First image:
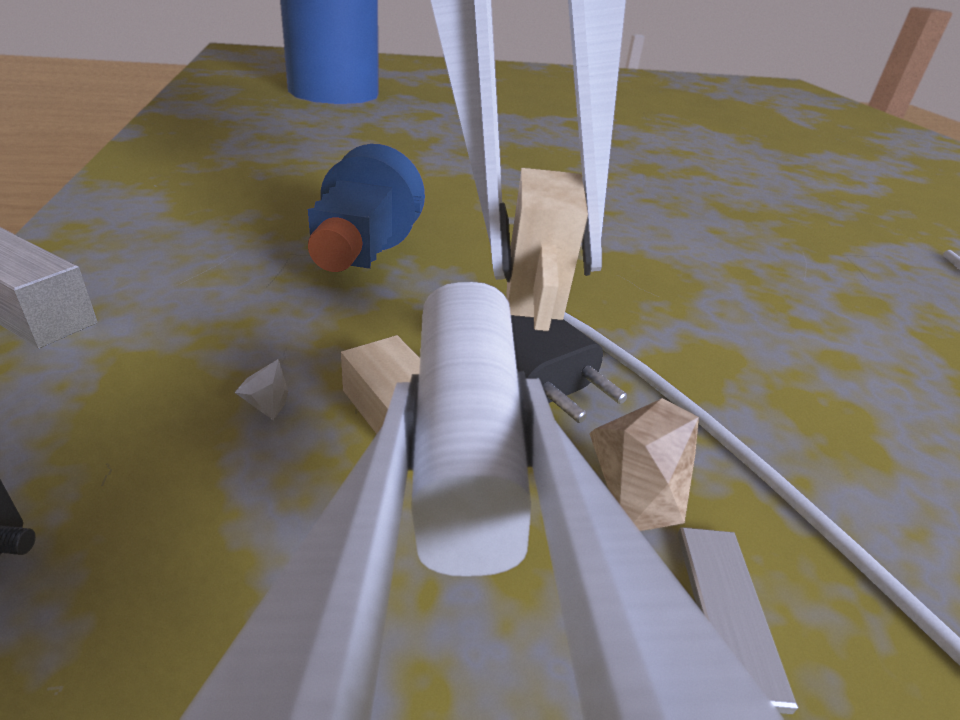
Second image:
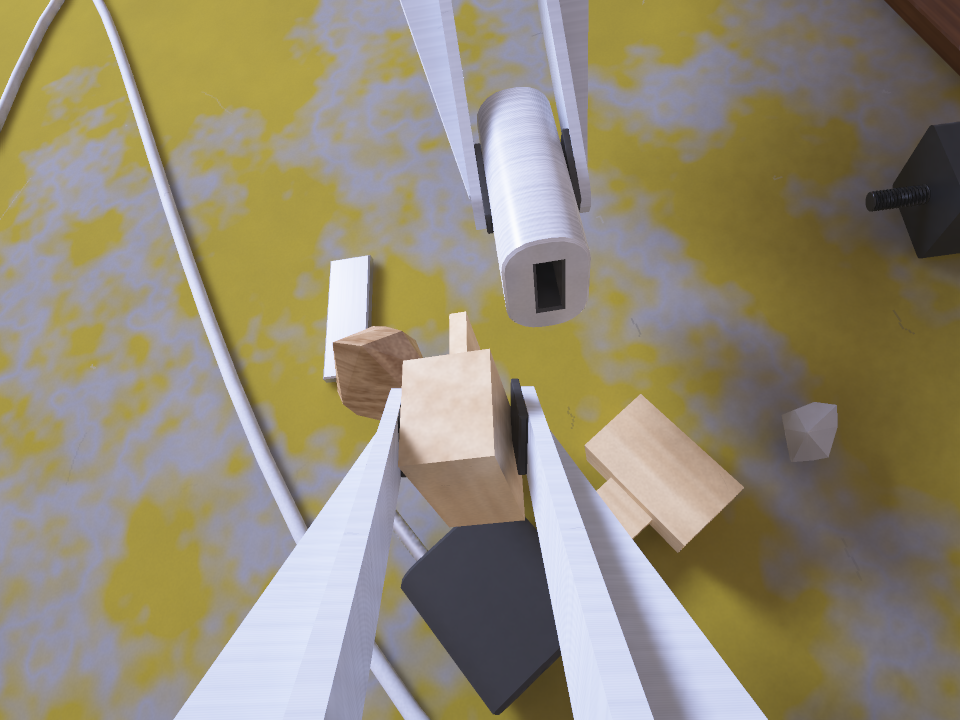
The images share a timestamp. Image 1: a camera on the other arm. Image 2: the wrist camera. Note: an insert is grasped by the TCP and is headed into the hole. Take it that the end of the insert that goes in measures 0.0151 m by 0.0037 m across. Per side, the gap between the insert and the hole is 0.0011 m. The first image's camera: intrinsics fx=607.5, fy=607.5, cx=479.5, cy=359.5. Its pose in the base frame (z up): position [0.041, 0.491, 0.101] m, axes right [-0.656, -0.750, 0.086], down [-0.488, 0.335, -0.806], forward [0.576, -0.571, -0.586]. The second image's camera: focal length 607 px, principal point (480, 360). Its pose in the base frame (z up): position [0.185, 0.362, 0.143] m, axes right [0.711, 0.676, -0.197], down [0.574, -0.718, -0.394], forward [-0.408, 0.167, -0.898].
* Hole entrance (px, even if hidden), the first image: (464, 335)
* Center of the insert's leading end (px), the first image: (546, 308)
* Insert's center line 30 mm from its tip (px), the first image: (542, 242)
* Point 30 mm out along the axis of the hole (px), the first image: (462, 265)
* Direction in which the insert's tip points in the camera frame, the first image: [-0.04, 0.70, -0.72]
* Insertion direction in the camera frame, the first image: [0.03, 0.68, -0.73]
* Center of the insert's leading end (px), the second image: (465, 331)
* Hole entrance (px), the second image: (549, 287)
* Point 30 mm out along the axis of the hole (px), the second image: (574, 401)
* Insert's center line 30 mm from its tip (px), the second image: (467, 454)
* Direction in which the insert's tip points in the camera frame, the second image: [-0.03, -0.84, 0.54]
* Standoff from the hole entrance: 8.9 mm
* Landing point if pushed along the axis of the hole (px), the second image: (461, 300)
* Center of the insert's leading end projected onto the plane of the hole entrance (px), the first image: (550, 331)
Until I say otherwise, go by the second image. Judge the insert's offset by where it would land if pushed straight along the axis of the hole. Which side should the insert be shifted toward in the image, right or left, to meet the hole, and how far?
Right, 20.7 mm
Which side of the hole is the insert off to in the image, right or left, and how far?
Left, 20.7 mm
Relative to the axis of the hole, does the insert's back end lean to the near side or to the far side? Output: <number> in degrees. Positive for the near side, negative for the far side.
1
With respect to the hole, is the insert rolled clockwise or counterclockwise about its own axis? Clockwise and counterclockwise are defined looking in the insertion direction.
Counterclockwise
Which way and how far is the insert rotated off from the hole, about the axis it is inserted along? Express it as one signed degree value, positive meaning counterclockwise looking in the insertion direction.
+5°
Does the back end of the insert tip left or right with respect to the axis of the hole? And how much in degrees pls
Left, 4 degrees
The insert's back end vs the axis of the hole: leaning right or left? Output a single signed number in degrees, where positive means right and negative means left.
-4
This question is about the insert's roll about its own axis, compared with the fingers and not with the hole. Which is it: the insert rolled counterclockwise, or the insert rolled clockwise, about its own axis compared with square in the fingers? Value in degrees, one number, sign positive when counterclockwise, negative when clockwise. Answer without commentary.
13
